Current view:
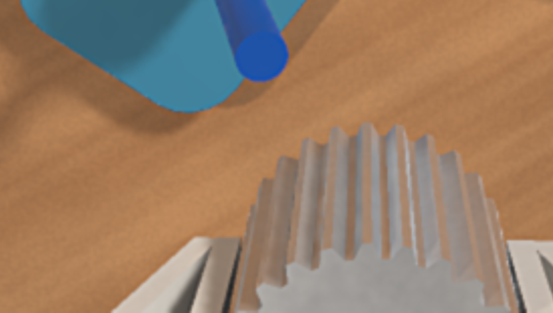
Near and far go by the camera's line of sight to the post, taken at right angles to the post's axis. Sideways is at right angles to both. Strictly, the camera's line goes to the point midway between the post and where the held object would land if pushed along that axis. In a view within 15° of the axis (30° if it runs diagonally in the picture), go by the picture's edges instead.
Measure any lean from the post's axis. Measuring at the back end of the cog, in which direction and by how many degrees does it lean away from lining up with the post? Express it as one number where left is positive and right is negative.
+13.3°

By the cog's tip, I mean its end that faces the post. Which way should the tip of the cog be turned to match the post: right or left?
Left

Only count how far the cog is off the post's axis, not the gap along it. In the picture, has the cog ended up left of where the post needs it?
No

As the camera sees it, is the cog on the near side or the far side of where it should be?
the far side

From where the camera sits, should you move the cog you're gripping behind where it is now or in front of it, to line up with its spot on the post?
In front

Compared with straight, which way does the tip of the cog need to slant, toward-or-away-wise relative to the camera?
Toward the camera

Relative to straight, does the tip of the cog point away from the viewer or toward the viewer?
away

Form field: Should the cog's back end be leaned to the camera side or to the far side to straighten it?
The back end should be leaned 6.7° to the far side.
